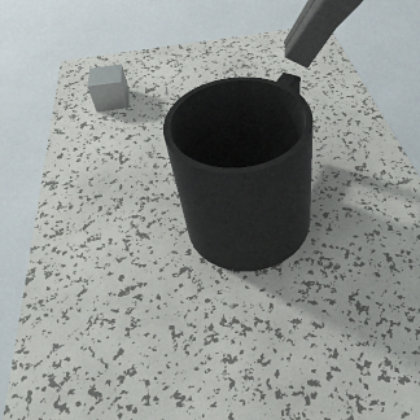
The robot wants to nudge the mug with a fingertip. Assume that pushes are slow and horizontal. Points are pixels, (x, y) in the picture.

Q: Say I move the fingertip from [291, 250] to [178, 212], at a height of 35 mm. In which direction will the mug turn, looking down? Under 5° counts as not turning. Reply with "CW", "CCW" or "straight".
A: CW
